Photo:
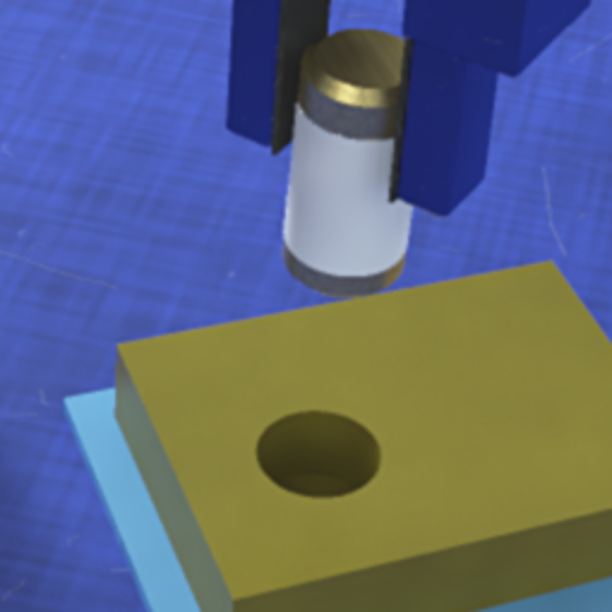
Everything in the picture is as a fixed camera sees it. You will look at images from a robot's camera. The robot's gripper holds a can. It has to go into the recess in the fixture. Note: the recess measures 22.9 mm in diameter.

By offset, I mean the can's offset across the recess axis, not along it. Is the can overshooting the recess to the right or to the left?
right
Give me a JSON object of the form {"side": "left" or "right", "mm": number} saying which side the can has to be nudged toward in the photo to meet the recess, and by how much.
{"side": "left", "mm": 1}
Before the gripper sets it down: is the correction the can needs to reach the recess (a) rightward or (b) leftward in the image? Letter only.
b
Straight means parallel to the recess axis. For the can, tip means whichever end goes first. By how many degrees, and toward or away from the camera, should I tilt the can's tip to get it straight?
2 degrees, toward the camera.
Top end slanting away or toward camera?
toward
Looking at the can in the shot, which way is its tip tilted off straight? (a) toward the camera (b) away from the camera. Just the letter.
b
